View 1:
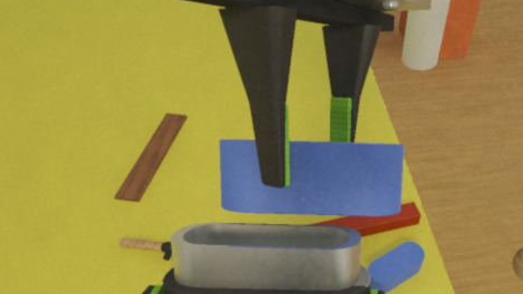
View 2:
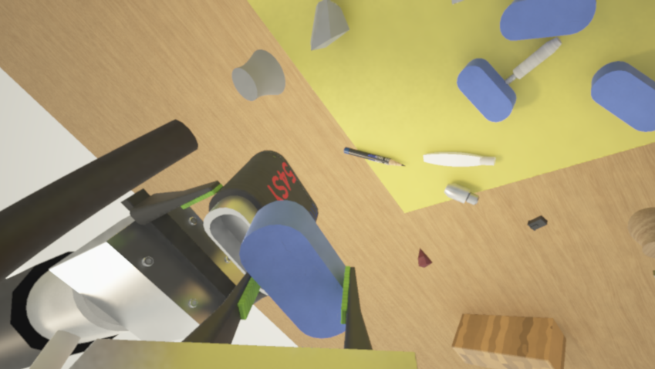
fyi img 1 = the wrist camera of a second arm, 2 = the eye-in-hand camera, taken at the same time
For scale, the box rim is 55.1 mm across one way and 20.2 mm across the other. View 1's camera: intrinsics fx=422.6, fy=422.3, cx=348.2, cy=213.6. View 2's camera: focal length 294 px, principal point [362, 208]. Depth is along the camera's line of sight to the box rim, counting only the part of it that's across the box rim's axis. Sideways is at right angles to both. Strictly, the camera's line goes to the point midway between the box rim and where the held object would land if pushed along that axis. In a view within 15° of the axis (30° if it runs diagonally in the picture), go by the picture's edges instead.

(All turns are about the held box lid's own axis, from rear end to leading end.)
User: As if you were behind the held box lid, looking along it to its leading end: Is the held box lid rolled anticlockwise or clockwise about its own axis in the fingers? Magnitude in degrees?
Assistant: anticlockwise, 30°
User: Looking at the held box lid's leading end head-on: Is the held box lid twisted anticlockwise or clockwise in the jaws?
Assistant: clockwise
